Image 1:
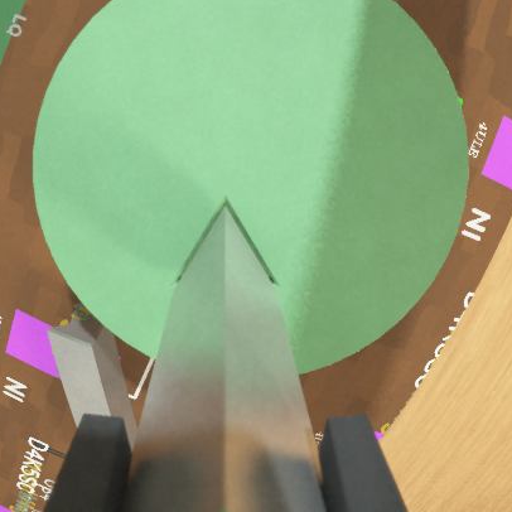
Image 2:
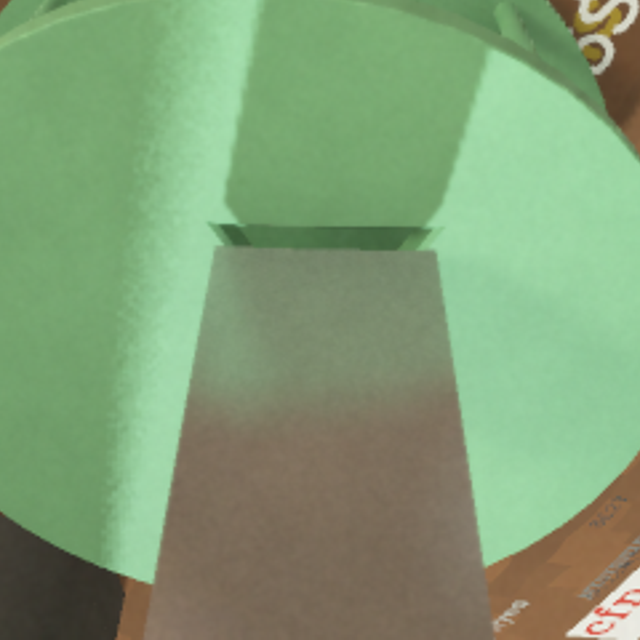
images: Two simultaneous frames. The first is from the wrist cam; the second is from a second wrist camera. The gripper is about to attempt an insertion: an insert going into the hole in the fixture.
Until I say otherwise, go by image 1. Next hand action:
It's lined up and straight, so push it straight in.
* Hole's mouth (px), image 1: (225, 258)
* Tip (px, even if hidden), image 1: (225, 262)
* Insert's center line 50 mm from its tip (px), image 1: (225, 339)
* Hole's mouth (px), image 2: (325, 279)
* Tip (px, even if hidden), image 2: (324, 292)
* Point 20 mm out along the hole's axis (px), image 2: (323, 359)
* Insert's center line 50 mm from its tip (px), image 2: (321, 535)
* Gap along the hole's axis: 3.7 mm
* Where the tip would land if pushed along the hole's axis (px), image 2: (325, 279)
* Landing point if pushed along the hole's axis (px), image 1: (225, 258)
